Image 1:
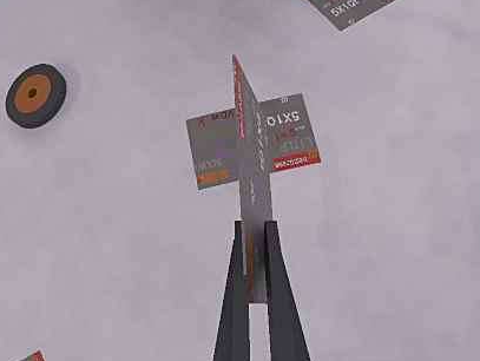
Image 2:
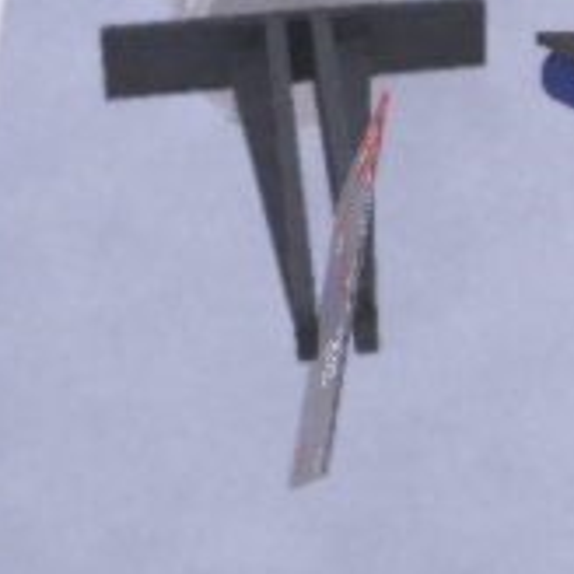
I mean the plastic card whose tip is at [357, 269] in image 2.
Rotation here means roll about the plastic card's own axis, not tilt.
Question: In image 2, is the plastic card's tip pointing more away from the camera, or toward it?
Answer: toward
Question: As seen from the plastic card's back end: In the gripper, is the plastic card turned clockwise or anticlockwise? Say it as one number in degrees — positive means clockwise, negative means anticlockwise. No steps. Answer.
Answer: -15
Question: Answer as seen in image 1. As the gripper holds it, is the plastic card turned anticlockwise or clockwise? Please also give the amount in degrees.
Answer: anticlockwise, 15 degrees
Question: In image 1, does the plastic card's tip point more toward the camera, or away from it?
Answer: away
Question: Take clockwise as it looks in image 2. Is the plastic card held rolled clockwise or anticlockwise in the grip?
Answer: clockwise
